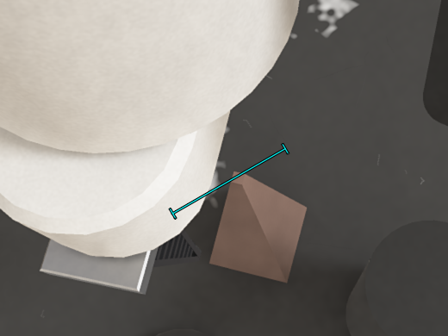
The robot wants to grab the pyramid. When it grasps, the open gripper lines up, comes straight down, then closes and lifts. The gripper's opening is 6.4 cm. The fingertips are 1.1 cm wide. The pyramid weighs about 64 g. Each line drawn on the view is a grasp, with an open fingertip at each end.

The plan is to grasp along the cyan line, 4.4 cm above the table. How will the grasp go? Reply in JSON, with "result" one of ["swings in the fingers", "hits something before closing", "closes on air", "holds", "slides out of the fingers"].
{"result": "slides out of the fingers"}
